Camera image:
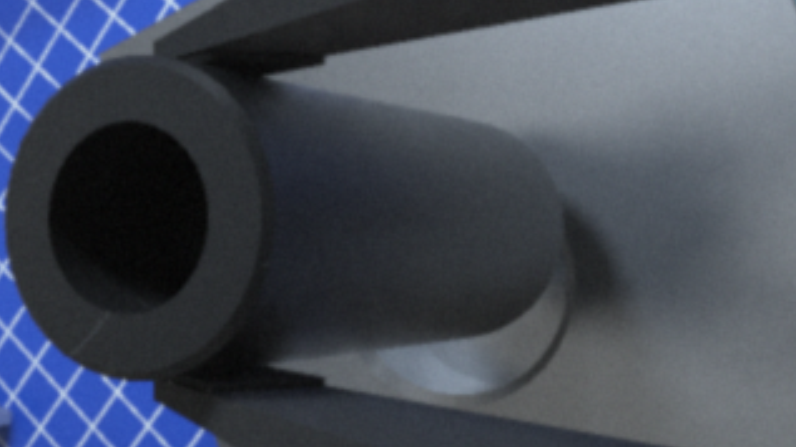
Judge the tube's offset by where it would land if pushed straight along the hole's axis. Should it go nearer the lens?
No
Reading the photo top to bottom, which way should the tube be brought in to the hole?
Toward the bottom
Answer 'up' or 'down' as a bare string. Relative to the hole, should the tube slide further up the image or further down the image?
down
